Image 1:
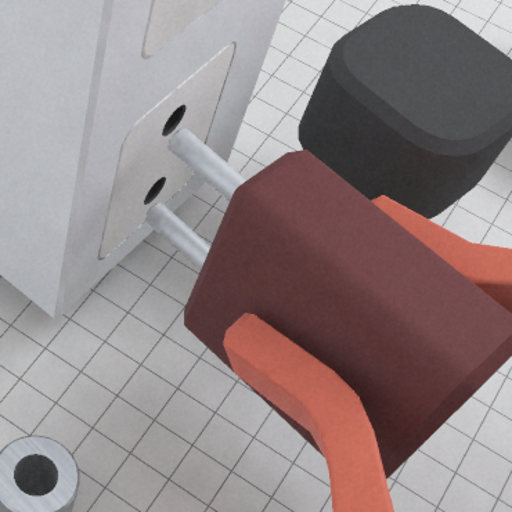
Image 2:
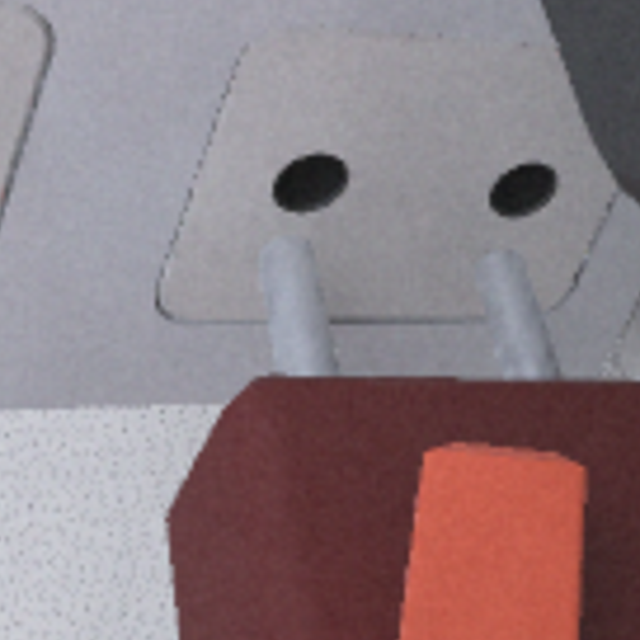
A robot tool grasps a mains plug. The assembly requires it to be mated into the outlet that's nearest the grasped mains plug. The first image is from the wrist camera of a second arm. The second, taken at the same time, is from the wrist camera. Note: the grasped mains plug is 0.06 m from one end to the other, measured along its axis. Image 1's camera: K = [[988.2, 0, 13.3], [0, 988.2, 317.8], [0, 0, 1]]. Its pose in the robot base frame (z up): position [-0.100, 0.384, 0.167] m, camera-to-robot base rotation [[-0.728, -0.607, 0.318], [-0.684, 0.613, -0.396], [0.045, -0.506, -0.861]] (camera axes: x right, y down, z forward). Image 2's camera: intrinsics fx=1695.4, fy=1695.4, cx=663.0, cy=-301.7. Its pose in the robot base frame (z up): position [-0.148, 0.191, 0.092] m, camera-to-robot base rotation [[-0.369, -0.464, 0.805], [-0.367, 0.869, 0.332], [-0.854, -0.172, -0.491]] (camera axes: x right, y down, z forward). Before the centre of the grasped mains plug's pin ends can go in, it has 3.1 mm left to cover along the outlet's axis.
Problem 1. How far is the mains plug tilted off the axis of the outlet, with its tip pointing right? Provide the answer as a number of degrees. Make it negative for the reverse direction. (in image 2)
3

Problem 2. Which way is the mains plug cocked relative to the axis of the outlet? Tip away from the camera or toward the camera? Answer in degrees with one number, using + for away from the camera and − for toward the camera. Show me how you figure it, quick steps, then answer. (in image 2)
Tip at [394, 255]
10 mm back along its center line: [421, 360]
If it were straight, that would be at [426, 350]
The difference has a component of 7.7 px away from the camera
At about 8.52 px/mm, that's 7.7 / 8.52 = 0.9 mm
Its back end leans asin(0.9 / 10) = 5° that way, so its tip points toward the camera
So: -5

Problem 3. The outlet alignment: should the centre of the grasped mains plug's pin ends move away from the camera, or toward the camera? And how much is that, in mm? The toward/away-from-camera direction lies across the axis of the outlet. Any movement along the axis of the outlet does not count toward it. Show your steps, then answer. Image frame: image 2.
Image 2: tip at [394, 255], outlet at [420, 187]
Image 1: tip at [163, 175], outlet at [164, 157]
Let g be the gap along the axis, d the offset away from image 2's camera, and s the offset to the right in image 2
s ≈ -3.8 mm
In image 2 it looks 4.2 mm out along the axis: 0.72 g + 0.69 d + 0.01 s = 4.2
In image 1 it looks 2.6 mm across the axis (down is positive): 1.0 d + 0.1 s = 2.6
Solving: g = 3.0 mm, d = 3.0 mm
So: 3.0 mm toward

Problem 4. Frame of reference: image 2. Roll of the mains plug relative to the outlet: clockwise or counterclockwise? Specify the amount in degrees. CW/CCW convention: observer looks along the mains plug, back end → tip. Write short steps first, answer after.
Across its tip, its midline runs from [259, 248] to [519, 262]
Matched to the outlet, that would run from [256, 253] to [521, 257]
So it's rolled about 3° clockwise
So: 3° clockwise

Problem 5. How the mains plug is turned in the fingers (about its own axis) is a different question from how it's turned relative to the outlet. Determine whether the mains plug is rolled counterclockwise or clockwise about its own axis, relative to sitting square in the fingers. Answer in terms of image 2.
clockwise

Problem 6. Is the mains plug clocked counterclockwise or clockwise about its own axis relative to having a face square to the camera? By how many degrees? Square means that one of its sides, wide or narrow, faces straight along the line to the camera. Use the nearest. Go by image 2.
32° clockwise

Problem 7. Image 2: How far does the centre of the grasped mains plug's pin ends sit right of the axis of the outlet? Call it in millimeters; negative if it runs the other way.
-3.8

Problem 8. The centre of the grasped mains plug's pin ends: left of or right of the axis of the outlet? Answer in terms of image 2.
left
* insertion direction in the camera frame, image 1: [-0.73, -0.61, 0.32]
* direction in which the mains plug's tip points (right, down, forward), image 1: [-0.65, -0.67, 0.36]
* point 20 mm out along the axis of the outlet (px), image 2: [490, 377]
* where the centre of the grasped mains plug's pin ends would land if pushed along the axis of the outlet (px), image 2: [385, 229]
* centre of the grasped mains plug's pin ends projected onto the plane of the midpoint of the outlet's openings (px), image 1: [149, 165]
